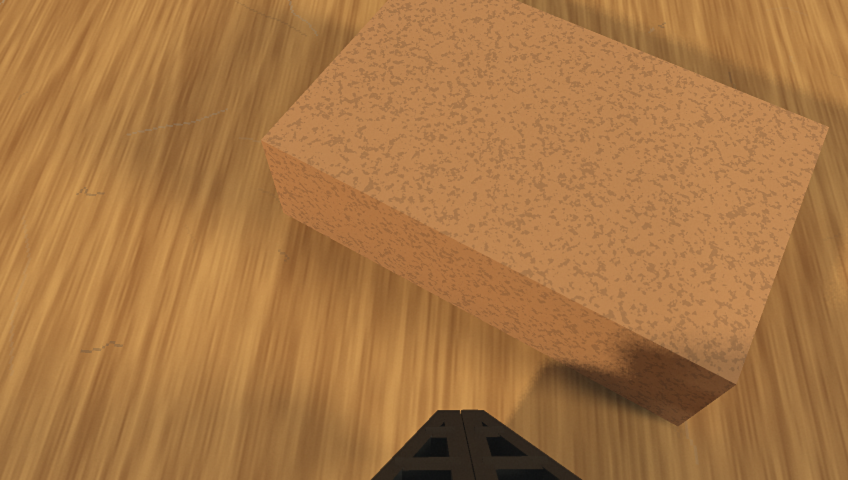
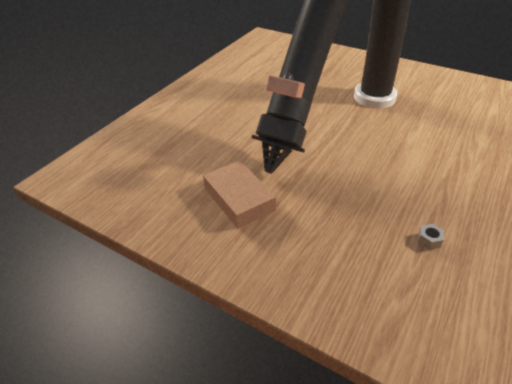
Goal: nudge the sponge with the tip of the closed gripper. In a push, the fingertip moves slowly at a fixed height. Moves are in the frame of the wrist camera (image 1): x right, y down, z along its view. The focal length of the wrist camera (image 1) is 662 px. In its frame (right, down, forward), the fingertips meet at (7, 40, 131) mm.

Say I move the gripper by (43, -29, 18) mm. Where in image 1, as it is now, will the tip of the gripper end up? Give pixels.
(648, 289)

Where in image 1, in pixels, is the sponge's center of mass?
(538, 172)

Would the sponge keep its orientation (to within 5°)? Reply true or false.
false
